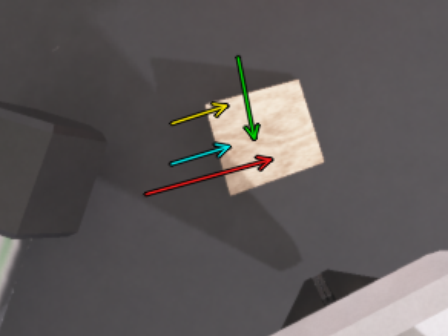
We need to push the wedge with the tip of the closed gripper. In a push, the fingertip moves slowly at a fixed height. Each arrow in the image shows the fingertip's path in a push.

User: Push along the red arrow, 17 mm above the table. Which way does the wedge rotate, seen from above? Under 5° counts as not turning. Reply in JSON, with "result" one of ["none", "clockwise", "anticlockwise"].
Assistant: {"result": "anticlockwise"}
